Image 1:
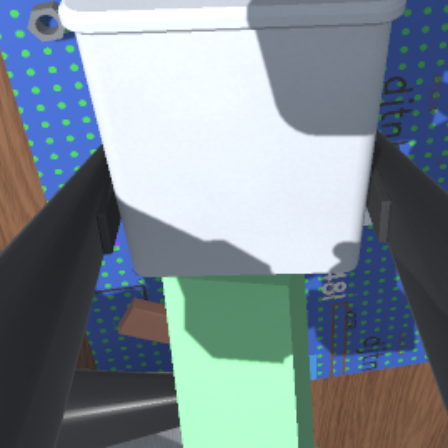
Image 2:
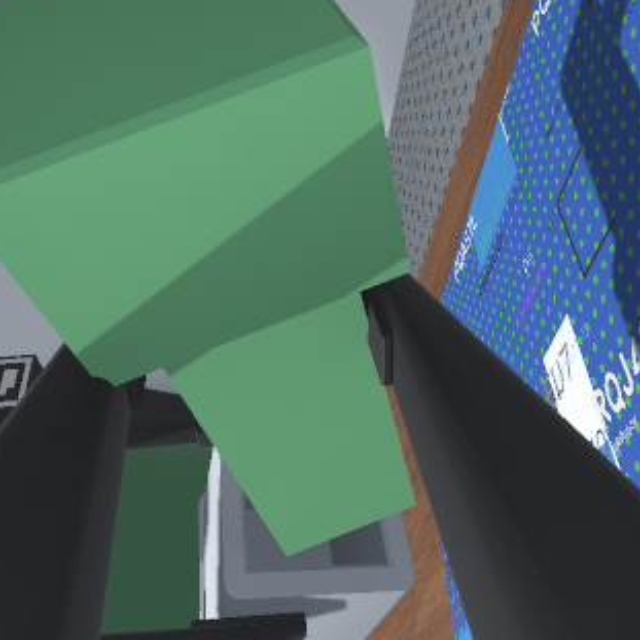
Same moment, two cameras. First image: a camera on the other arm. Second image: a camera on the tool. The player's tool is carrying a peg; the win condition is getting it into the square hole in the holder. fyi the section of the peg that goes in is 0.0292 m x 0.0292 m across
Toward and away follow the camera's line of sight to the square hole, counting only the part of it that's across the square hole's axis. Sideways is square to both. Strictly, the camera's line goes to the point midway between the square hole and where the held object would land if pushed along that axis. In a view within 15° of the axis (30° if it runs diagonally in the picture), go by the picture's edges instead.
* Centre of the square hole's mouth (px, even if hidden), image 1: (244, 188)
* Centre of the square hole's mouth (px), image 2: (310, 491)
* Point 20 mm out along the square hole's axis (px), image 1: (247, 242)
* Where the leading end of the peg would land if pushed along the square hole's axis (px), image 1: (233, 187)
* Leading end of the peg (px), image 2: (328, 465)
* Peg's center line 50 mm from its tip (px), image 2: (276, 345)

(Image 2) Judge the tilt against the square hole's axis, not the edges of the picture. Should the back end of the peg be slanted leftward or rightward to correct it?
It should be slanted rightward.

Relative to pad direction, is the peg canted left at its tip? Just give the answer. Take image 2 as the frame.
No
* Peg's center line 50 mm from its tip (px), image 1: (251, 408)
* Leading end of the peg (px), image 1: (237, 244)

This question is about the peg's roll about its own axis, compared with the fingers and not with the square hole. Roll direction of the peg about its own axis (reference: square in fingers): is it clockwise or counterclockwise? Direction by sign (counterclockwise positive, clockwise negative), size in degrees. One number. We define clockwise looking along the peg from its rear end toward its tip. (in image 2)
11
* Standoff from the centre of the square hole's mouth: 21 mm
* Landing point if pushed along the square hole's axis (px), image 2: (312, 502)
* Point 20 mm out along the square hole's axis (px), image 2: (325, 456)
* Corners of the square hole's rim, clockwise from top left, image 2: (241, 428), (362, 426), (388, 562), (249, 568)
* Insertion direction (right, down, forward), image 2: [-0.12, 0.73, 0.67]

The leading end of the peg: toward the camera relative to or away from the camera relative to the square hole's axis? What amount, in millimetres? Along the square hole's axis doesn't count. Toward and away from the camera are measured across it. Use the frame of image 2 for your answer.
Toward, 2 mm

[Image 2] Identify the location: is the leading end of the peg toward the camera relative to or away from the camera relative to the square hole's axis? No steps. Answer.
Toward

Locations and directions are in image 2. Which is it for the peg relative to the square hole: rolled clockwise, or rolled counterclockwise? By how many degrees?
Counterclockwise, 11°

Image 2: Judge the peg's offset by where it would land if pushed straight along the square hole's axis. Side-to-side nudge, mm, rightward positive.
-1 mm

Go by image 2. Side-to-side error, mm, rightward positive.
1 mm

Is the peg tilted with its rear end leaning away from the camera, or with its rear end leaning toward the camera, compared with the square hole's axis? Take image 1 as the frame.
Toward

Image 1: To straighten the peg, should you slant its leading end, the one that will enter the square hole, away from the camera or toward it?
toward
